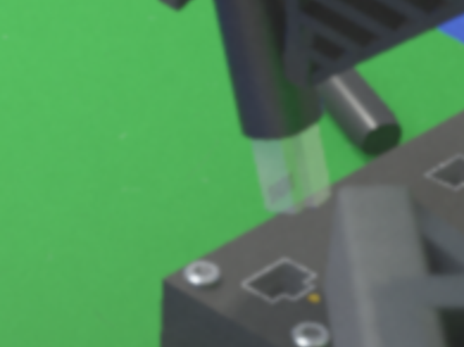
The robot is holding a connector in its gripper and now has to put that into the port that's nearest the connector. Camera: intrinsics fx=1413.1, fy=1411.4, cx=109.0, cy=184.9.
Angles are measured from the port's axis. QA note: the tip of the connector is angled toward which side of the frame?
Right
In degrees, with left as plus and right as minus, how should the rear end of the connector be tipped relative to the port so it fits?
-16°
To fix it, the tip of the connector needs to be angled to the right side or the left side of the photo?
It needs to be angled to the left side.
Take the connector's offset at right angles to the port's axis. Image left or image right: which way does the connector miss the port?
Image right
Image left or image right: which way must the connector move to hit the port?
Image left
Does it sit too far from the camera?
No.
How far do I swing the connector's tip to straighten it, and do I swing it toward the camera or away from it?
8°, away from the camera
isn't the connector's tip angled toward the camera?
yes
